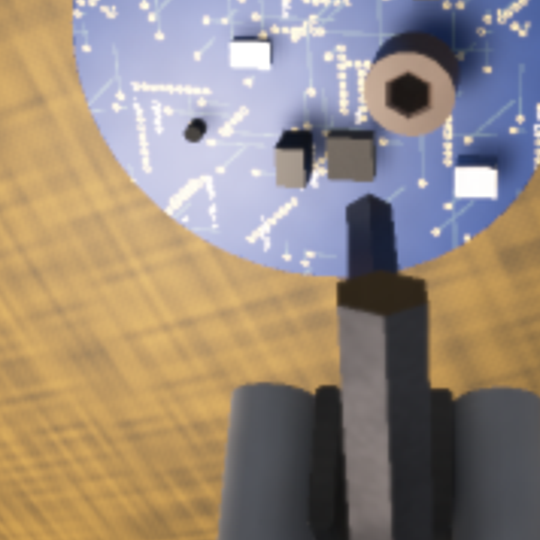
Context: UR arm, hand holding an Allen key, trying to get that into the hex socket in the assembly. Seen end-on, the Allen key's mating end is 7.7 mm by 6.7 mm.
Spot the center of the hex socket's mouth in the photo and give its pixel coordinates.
(408, 95)
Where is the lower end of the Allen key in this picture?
(369, 215)
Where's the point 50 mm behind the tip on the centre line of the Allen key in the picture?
(380, 396)
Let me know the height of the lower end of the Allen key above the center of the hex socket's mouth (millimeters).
42.9 mm
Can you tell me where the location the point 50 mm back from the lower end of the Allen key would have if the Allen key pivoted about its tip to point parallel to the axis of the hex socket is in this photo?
(294, 443)
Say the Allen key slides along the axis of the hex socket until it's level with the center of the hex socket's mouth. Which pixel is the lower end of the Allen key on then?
(408, 94)
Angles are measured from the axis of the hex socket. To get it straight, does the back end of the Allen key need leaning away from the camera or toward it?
Away from the camera
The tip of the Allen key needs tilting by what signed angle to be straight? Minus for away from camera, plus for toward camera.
+11.2°
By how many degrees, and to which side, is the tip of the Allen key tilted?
8.2° to the left
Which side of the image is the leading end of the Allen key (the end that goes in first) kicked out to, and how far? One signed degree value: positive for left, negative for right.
8.2°
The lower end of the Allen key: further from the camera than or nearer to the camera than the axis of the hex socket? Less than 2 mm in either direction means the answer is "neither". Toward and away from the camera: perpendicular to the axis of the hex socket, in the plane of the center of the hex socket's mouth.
neither
